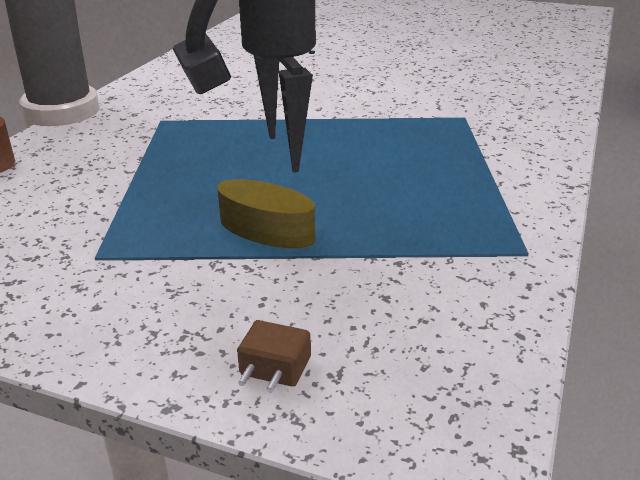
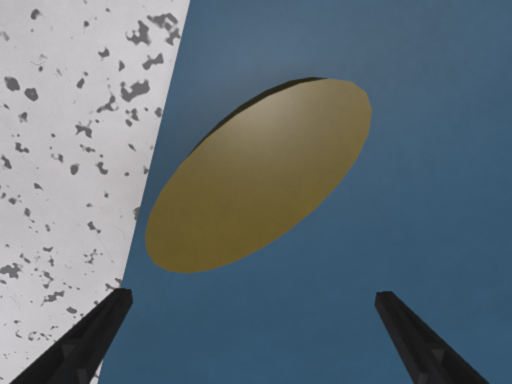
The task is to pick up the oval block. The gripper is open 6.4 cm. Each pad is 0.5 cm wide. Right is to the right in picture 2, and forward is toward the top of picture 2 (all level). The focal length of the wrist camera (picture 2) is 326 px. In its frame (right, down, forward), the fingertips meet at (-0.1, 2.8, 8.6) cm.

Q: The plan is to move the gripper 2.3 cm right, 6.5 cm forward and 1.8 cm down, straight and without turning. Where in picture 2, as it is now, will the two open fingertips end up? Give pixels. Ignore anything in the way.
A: (217, 29) and (476, 33)

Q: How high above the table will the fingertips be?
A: 5.2 cm

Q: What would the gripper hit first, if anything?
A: Nothing

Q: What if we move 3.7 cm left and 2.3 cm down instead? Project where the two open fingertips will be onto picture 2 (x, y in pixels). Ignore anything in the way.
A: (45, 250) and (239, 253)

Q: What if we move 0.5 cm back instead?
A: (135, 311) and (372, 314)

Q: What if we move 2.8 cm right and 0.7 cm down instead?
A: (240, 278) and (464, 281)

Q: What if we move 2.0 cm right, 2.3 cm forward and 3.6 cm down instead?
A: (219, 171) and (405, 173)

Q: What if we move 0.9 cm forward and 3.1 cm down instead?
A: (161, 216) and (347, 218)

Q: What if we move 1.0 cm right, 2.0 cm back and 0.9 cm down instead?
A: (184, 330) and (390, 333)
